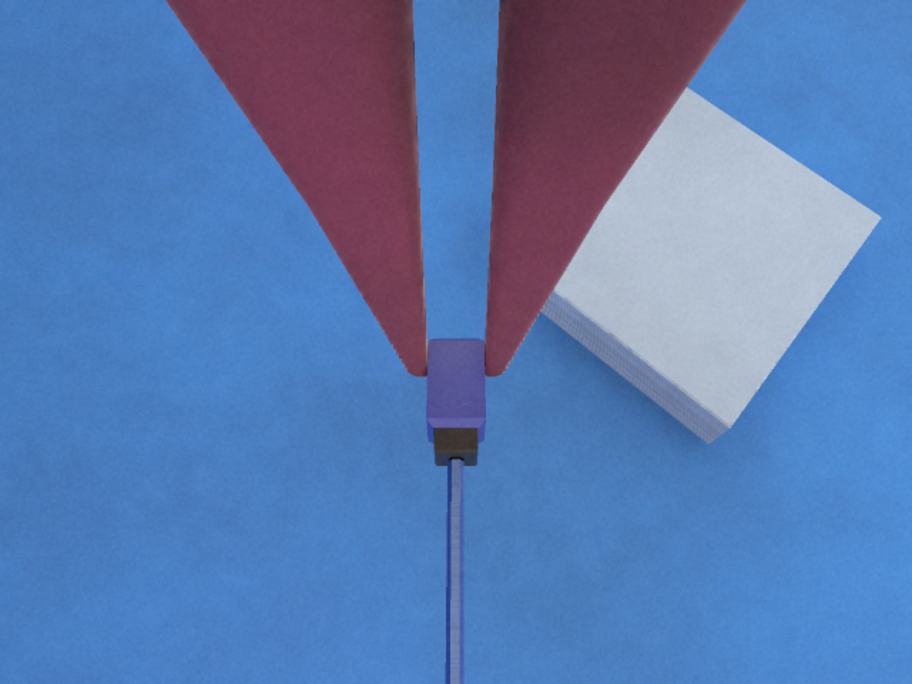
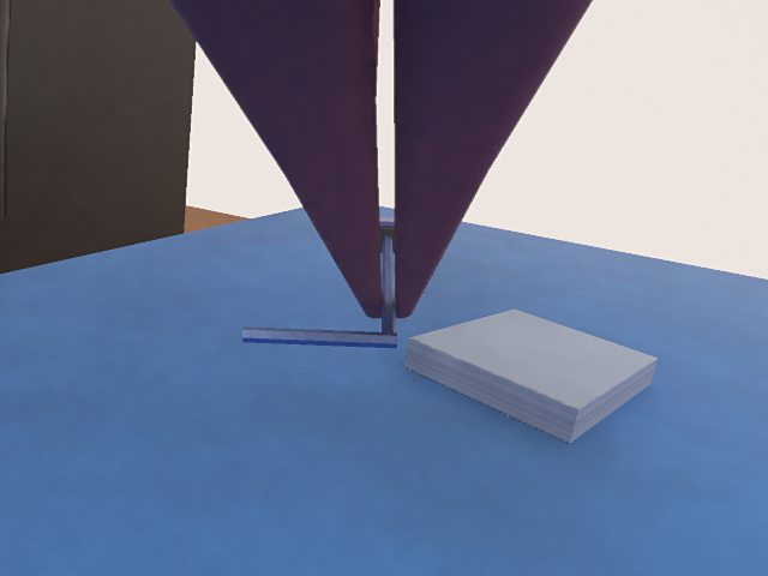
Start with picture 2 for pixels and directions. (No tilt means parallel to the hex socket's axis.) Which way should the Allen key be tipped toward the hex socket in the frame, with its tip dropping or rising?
dropping
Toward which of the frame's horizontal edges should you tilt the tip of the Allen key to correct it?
Toward the bottom edge
